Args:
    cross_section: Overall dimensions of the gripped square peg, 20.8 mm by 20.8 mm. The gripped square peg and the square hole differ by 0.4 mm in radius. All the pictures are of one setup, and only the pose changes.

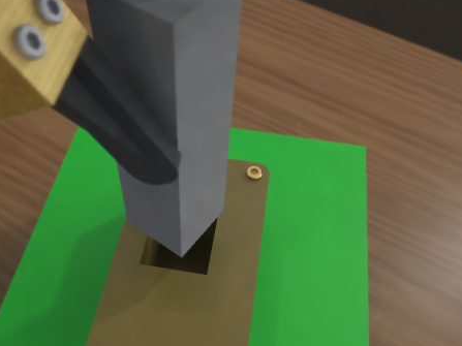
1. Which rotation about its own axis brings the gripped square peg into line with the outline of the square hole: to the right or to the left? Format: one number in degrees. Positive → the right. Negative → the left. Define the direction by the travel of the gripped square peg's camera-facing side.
27
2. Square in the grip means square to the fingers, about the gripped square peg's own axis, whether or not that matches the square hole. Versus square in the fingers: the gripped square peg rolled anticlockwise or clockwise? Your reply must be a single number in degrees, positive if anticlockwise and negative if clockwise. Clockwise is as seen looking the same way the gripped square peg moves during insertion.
-27
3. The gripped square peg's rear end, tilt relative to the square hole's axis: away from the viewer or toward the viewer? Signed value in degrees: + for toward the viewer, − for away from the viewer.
-3
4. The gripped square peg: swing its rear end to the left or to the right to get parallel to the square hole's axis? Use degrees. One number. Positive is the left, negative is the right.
1
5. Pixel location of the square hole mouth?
[179, 239]
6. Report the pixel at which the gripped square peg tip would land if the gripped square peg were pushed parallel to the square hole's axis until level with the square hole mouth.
[177, 235]

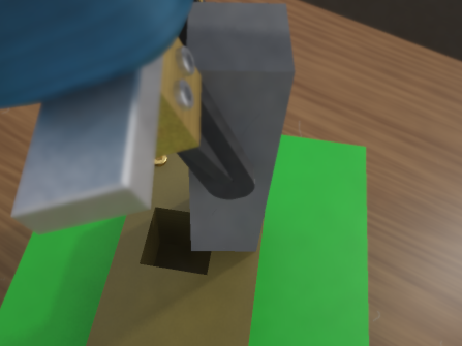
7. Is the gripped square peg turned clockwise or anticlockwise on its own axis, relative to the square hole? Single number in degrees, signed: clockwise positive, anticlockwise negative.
-9
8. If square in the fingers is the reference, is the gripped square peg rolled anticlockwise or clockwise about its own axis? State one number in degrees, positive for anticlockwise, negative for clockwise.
0
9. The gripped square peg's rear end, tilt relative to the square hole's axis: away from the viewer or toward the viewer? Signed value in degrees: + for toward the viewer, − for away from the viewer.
1
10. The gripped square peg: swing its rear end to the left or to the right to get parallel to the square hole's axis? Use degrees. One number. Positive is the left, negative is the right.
0
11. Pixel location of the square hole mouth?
[179, 239]
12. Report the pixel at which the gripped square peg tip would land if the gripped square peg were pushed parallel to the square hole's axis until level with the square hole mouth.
[223, 223]

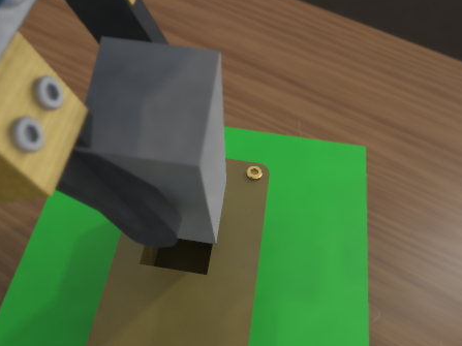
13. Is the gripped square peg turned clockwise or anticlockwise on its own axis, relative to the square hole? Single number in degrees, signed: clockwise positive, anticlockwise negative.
0
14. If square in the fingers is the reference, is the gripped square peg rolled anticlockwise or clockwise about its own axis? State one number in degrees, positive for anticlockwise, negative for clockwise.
0
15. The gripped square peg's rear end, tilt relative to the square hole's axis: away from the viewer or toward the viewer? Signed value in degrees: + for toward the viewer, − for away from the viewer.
18
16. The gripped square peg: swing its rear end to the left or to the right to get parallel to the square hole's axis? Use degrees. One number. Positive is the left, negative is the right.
-5
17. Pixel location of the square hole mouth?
[179, 239]
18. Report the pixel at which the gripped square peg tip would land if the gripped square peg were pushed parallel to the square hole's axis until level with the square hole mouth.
[189, 221]

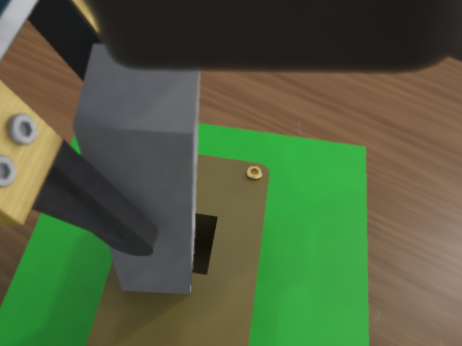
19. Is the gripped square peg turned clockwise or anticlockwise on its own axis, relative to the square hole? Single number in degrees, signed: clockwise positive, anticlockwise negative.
-7
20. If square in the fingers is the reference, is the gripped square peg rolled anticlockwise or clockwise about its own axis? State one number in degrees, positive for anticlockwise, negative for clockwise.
10
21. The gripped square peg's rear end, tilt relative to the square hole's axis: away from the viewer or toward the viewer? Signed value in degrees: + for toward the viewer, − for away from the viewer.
2
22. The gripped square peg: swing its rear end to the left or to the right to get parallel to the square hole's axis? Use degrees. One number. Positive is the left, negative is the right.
1
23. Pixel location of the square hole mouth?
[179, 239]
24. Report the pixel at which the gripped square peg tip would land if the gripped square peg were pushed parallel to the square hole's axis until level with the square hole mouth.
[159, 261]

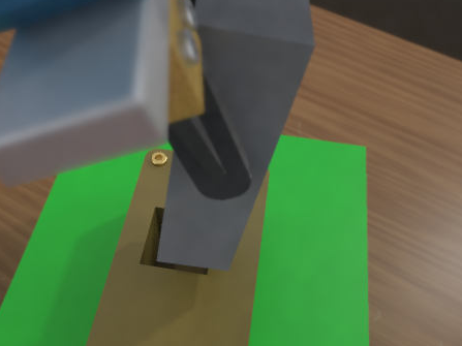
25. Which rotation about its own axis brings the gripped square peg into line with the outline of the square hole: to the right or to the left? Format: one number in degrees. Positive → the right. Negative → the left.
-6
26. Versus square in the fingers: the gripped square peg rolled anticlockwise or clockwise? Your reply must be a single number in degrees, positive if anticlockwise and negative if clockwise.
-6
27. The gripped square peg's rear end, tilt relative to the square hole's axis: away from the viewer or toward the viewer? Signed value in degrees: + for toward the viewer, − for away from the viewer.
-4
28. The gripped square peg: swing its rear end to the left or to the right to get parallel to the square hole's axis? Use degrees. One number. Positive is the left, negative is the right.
8
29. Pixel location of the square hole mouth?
[179, 239]
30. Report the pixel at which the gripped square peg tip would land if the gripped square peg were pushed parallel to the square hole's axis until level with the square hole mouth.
[195, 253]

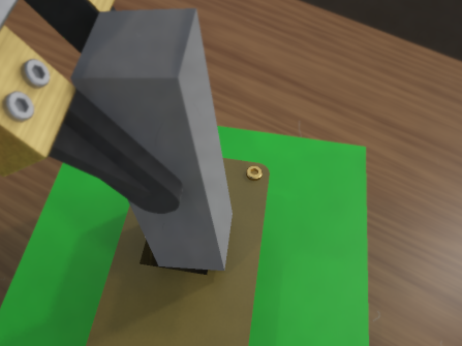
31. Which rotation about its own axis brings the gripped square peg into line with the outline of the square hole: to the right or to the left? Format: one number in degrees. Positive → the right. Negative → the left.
-2
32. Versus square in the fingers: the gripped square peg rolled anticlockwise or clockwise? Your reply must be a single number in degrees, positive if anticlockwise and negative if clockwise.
0
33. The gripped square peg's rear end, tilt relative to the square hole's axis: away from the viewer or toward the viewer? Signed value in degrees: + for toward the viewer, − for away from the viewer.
-2
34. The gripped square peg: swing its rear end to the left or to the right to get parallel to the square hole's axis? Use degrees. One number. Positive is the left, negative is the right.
-9
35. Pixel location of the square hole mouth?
[179, 239]
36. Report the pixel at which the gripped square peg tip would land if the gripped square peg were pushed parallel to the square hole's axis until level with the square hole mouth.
[196, 242]

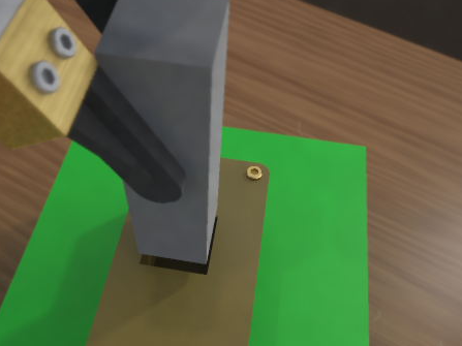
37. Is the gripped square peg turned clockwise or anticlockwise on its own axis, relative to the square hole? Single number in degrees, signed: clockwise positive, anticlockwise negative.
0
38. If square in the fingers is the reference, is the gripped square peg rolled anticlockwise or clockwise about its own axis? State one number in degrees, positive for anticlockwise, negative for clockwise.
0
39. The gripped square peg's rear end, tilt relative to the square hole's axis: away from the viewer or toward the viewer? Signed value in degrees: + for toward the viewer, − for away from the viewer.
0
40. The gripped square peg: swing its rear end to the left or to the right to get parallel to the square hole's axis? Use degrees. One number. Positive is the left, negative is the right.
0
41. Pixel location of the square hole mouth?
[179, 239]
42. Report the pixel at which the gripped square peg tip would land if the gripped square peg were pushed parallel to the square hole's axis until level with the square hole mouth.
[179, 239]

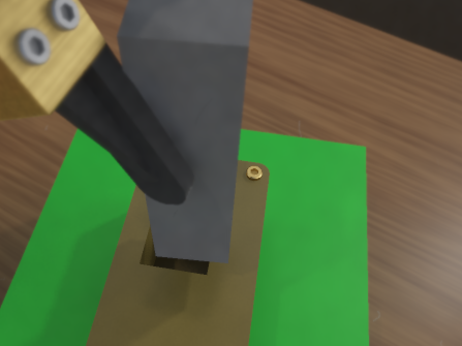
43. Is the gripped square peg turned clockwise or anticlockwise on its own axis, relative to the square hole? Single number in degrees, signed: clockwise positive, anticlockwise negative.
-4
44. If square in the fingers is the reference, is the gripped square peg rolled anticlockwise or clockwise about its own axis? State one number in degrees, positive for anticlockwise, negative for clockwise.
15
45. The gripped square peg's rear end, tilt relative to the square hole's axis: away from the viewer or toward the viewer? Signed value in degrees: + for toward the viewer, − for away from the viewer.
0
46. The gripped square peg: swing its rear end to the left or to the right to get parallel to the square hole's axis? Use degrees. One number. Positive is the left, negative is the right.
0
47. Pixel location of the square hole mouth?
[179, 239]
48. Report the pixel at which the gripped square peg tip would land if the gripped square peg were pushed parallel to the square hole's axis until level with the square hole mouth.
[196, 249]
